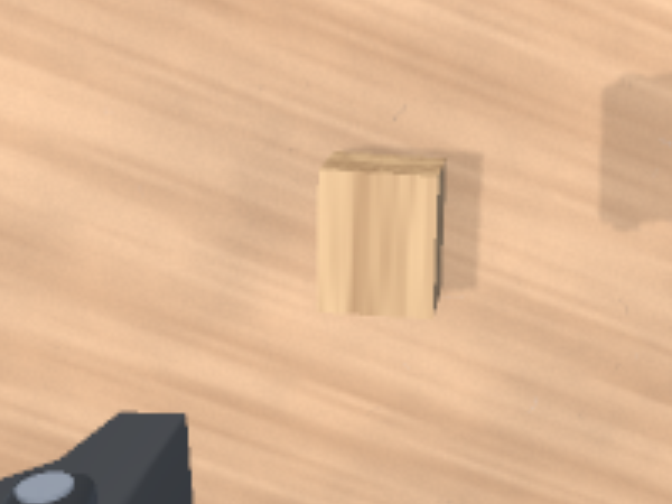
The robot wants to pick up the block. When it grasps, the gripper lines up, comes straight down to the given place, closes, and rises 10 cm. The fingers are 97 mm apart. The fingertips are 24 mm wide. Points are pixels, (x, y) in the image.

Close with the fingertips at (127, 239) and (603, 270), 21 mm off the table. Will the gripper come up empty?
Yes.
